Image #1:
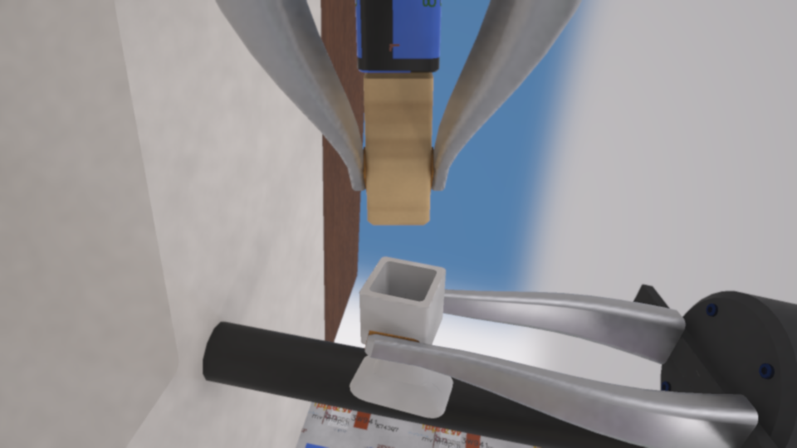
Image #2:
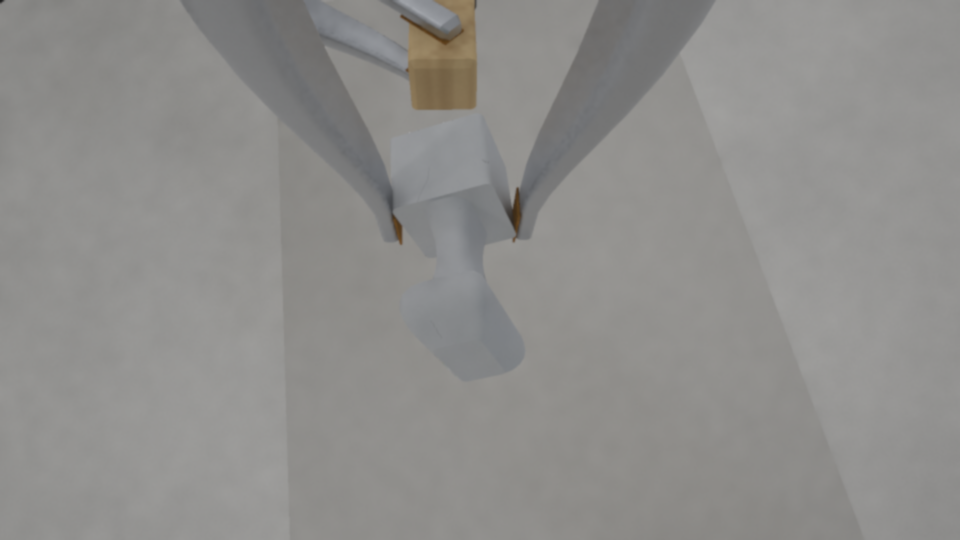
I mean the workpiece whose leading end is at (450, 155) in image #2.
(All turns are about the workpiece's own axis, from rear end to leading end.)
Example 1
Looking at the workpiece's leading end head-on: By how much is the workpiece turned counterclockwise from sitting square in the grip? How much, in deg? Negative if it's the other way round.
-18
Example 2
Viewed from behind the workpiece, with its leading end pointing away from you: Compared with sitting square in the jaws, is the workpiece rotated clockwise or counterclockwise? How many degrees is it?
counterclockwise, 18°
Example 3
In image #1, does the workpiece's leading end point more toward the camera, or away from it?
toward
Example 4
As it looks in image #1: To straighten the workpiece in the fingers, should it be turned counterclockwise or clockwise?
counterclockwise
